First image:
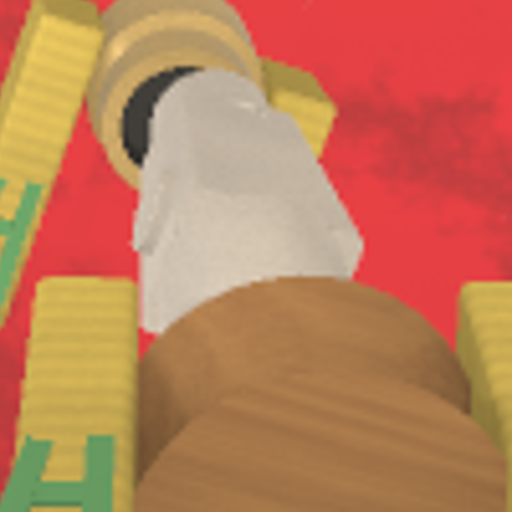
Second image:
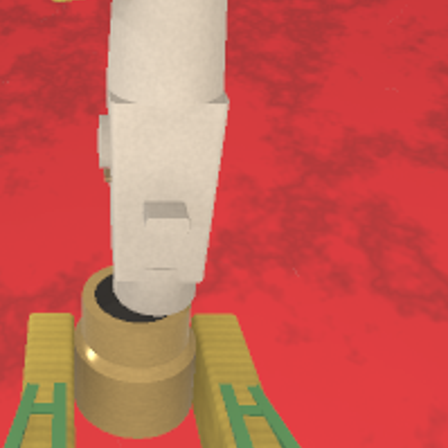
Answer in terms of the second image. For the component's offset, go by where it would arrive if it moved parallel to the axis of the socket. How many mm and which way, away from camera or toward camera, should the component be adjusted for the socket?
1.6 mm toward the camera.

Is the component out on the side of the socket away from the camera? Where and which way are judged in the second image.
Yes

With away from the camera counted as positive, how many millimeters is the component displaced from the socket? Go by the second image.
1.6 mm

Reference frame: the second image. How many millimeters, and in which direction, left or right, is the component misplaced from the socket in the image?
3.0 mm, right
